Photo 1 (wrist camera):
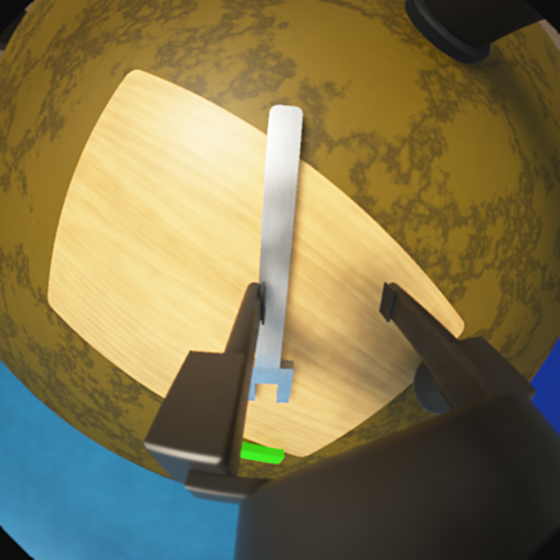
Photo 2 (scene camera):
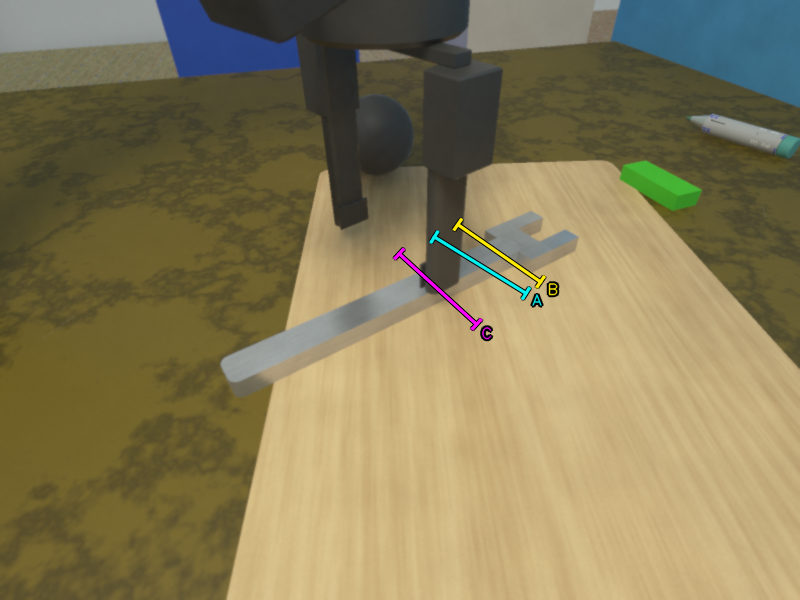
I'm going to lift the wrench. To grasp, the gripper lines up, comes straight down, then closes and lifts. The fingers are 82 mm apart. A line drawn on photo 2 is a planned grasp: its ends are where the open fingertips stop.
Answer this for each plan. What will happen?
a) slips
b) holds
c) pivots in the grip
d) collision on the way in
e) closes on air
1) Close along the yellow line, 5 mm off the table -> c
